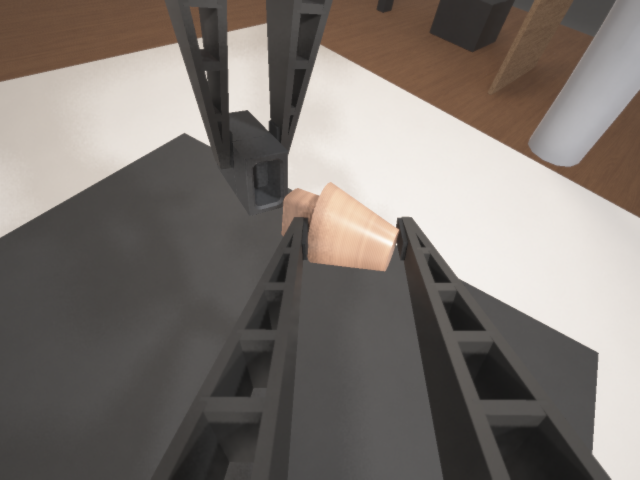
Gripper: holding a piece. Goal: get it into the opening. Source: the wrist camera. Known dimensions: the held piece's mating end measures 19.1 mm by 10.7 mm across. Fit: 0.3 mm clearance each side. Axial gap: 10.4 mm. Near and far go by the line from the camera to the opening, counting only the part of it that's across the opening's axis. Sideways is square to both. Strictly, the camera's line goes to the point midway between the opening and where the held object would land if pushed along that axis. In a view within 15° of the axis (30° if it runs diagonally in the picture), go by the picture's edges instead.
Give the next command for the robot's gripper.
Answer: Swing the piece's rear end 28° to the left and 20° toward the viewer, pivoting on its leading end. Roll it 5° anticlockwise, as seen from its rear end. Move the piece 0.86 cm toward the viewer. Then slide it straight in.
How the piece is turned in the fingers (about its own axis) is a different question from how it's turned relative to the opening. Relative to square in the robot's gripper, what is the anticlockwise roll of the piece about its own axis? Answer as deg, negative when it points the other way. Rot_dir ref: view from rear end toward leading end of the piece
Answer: -18
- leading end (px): [289, 212]
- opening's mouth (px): [268, 185]
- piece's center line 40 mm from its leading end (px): [384, 248]
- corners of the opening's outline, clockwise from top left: [253, 165], [281, 159], [281, 202], [256, 208]
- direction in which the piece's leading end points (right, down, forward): [-0.89, -0.35, 0.28]
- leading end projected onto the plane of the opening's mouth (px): [278, 198]
